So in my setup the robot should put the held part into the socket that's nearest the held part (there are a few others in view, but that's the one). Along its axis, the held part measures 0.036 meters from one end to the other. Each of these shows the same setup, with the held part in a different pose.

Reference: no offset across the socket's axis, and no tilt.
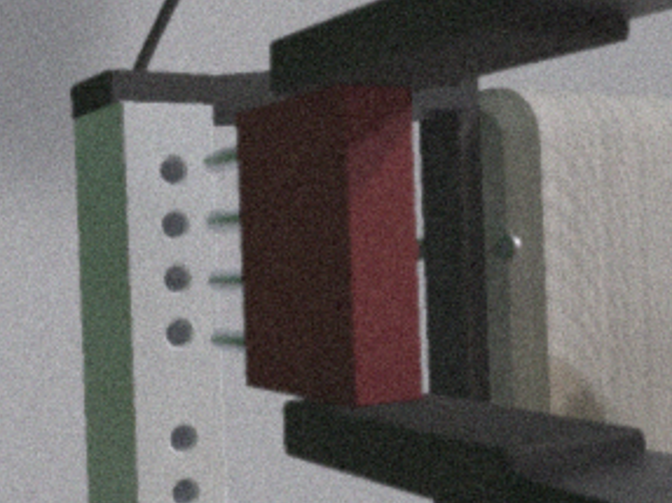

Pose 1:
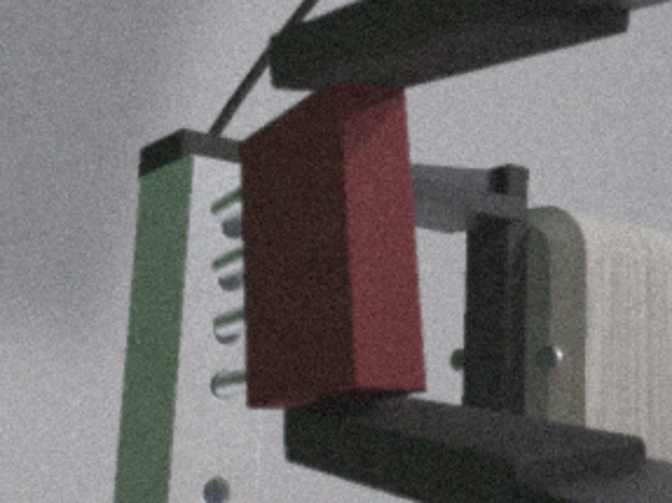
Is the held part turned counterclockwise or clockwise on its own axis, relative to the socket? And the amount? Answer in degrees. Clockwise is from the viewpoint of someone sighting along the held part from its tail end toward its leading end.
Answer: counterclockwise, 2°

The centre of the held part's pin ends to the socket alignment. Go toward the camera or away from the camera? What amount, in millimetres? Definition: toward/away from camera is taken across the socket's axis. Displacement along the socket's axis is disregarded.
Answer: away, 7.7 mm

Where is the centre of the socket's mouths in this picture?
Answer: [228, 305]

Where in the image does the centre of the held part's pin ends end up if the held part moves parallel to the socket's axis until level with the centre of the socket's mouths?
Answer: [181, 302]

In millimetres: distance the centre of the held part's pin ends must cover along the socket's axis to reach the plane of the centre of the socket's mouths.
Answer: 12.8 mm
